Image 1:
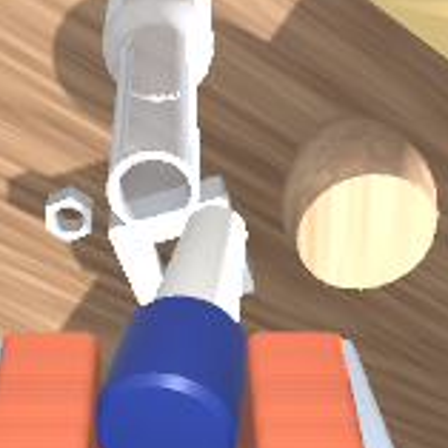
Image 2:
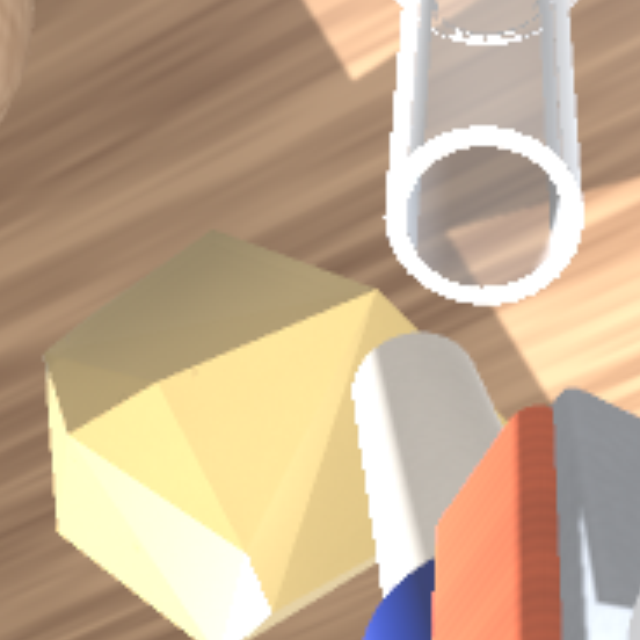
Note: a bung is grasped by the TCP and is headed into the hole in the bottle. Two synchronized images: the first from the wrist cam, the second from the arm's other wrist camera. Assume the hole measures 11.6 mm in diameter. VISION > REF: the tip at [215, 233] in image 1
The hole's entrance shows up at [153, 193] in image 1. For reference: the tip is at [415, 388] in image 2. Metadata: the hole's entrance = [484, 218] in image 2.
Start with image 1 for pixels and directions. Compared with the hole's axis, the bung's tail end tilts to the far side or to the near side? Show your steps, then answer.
Tip at [215, 233]
30 mm back along its center line: [185, 348]
If it were straight, that would be at [224, 373]
The difference has a component of 22.4 px to the near side
At about 6.11 px/mm, that's 22.4 / 6.11 = 3.7 mm
Its tail end leans asin(3.7 / 30) = 7° that way, so its tip points to the far side
=> Near side

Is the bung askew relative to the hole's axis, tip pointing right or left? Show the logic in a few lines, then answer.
Tip at [215, 233]
30 mm back along its center line: [185, 348]
If it were straight, that would be at [224, 373]
The difference has a component of 38.7 px left
At about 8.3 px/mm, that's 38.7 / 8.3 = 4.7 mm
Its tail end leans asin(4.7 / 30) = 9° that way, so its tip points right
=> Right

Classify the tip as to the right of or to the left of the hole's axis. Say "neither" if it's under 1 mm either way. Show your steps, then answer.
Tip at [215, 233], hole at [153, 193]
Gap along the axis ≈ 10.2 mm
Pushed straight in, it lands at [213, 195]
Its miss has a component of 59.4 px right
Scale that way ≈ 6.47 px/mm
Offset = 59.4 / 6.47 = 9.2 mm
=> Right

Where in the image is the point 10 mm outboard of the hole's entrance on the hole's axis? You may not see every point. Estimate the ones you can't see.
[152, 229]

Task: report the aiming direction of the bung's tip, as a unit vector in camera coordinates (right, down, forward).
[0.16, -0.59, 0.79]

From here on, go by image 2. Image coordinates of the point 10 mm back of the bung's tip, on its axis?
[437, 462]

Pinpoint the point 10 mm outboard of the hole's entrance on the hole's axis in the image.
[483, 292]

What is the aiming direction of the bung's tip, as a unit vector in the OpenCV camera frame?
[-0.18, -0.62, 0.77]

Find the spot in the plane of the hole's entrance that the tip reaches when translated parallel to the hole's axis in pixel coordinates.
[420, 311]

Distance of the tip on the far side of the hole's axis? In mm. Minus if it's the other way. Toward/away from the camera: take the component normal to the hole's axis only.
8.0

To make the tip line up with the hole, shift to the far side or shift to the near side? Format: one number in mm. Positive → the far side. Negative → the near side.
-8.0
